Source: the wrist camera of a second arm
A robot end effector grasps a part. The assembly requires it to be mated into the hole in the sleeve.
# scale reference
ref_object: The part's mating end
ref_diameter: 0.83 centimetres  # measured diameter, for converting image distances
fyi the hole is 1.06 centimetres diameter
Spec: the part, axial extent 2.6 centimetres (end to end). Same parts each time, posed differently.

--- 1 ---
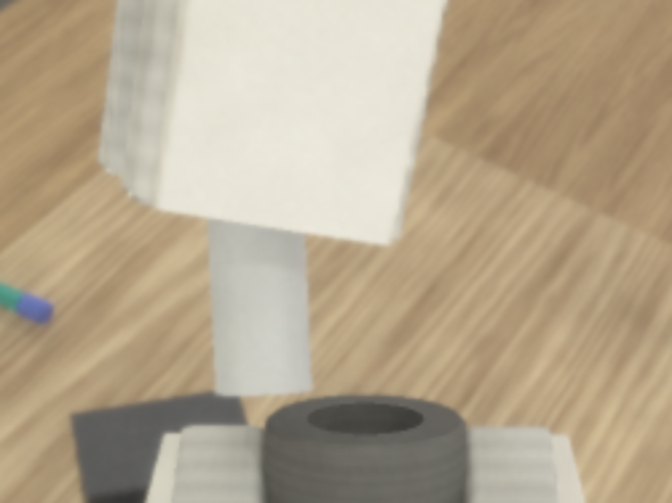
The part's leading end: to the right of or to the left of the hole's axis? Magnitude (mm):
8.9 mm left
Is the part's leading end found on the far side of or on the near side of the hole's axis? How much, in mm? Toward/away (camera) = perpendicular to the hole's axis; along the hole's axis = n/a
2.4 mm to the near side
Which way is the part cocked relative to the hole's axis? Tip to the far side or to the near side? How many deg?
10 deg to the near side
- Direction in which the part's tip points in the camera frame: [0.04, 0.99, 0.14]

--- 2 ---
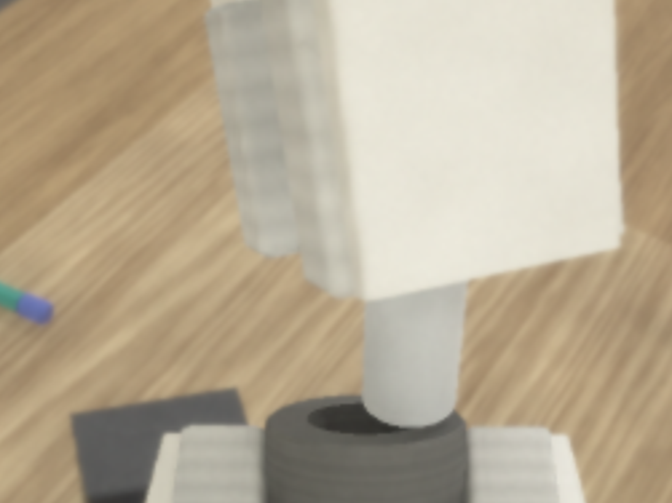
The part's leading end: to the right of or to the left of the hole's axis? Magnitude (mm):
3.9 mm right
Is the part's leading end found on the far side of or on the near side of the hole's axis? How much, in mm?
1.0 mm to the near side
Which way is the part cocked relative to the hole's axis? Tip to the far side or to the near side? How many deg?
24 deg to the far side
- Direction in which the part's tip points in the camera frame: [-0.02, 0.74, 0.67]

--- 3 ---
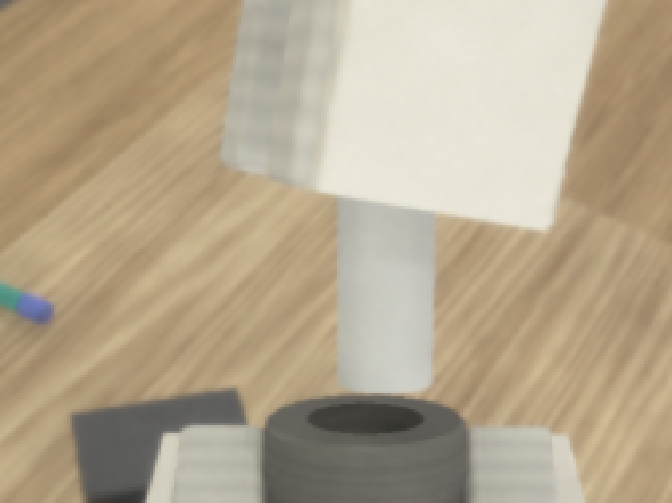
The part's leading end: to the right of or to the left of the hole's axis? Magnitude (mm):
1.7 mm right
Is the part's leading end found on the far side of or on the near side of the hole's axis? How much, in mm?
1.6 mm to the near side
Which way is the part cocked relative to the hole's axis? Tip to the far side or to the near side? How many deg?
0 deg
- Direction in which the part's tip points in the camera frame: [0.00, 0.95, 0.31]

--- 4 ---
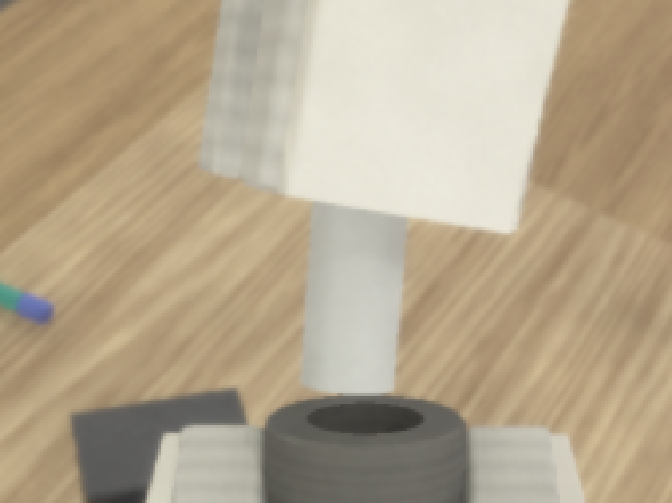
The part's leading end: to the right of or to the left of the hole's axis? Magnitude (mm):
1.7 mm left
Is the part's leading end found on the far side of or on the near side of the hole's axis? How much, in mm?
0.5 mm to the near side
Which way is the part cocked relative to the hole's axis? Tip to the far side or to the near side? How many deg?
3 deg to the near side
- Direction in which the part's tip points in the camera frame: [-0.07, 0.96, 0.27]

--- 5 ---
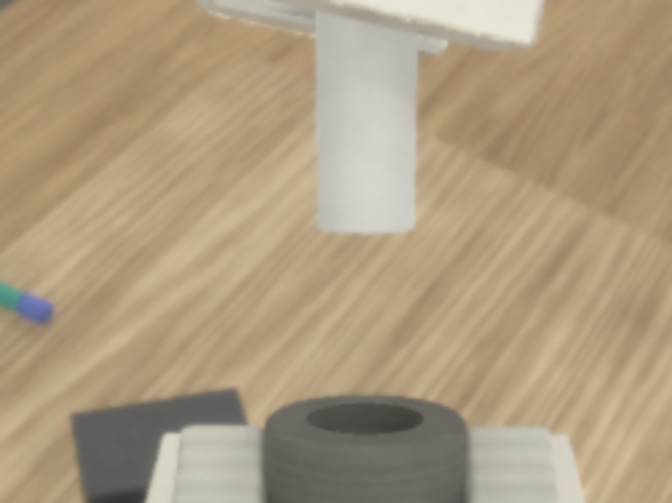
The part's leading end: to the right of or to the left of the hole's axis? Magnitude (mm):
0.0 mm
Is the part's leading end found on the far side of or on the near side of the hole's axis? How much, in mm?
0.0 mm
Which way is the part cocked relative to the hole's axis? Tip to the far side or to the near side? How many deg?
0 deg
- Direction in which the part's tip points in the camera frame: [0.00, 0.95, 0.31]

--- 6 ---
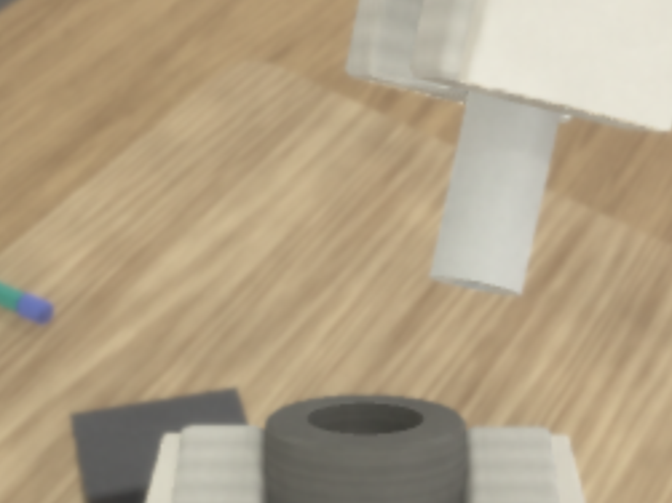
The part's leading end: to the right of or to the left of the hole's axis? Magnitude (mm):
9.6 mm right
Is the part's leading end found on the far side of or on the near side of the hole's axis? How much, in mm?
3.5 mm to the far side
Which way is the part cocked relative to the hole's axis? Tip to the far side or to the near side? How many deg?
14 deg to the near side
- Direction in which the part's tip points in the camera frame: [-0.20, 0.98, 0.08]
